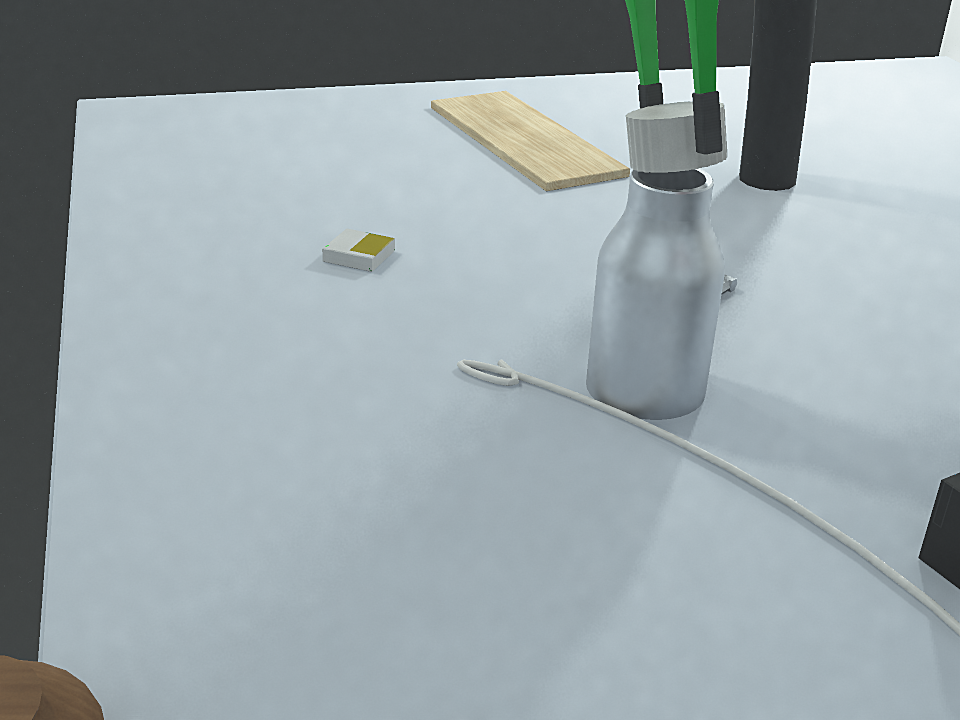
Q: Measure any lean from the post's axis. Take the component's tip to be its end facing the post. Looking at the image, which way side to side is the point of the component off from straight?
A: Right
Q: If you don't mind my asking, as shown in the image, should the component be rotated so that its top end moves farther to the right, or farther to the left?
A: Its top end should move 11° farther to the right.
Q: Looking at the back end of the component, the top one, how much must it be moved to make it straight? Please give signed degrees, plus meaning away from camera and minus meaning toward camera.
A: -9°
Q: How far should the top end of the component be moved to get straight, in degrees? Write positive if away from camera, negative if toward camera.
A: -9°
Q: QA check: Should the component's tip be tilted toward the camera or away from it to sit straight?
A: The tip should be tilted 9° away from the camera.
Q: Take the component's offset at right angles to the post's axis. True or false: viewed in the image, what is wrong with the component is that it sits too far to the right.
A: True
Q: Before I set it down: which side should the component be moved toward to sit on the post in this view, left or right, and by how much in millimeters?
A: Left, 2.2 millimeters
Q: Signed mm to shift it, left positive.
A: 2.2 mm
